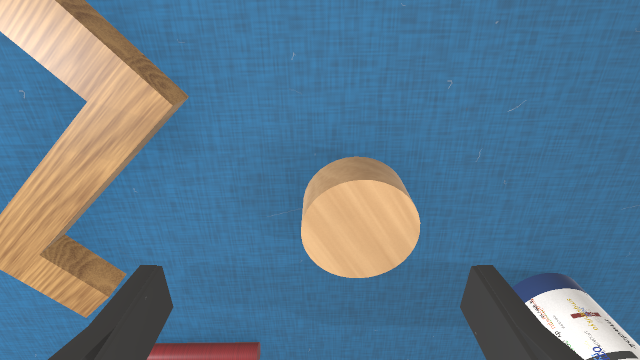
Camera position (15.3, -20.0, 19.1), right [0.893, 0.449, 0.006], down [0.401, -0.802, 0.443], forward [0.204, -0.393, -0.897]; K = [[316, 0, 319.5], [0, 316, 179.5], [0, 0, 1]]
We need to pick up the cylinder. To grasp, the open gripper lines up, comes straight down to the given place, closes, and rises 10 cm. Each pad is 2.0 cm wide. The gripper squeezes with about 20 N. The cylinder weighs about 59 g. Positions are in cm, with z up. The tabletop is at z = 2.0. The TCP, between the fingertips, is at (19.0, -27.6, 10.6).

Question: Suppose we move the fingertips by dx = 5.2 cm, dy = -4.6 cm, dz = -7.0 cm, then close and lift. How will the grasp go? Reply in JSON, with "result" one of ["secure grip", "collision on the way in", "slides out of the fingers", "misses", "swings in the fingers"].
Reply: {"result": "misses"}

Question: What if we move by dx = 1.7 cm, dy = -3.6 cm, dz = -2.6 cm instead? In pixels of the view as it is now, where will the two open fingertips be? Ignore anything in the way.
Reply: (207, 308) and (424, 308)

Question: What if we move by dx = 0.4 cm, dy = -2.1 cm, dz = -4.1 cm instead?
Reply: (200, 256) and (410, 256)
